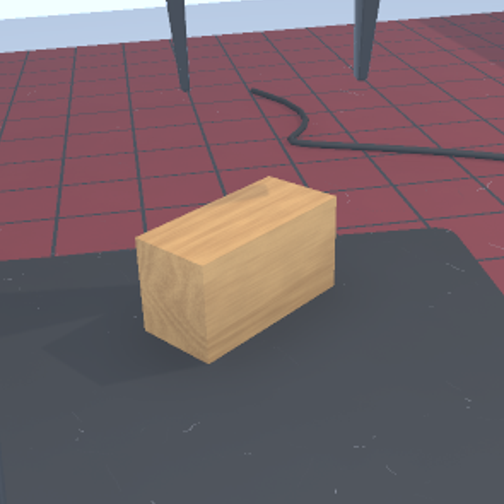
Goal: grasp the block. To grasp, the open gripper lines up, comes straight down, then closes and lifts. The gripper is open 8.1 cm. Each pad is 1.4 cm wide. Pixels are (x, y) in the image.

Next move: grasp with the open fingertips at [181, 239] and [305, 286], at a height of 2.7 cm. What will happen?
It's held firmly, and lifts cleanly.
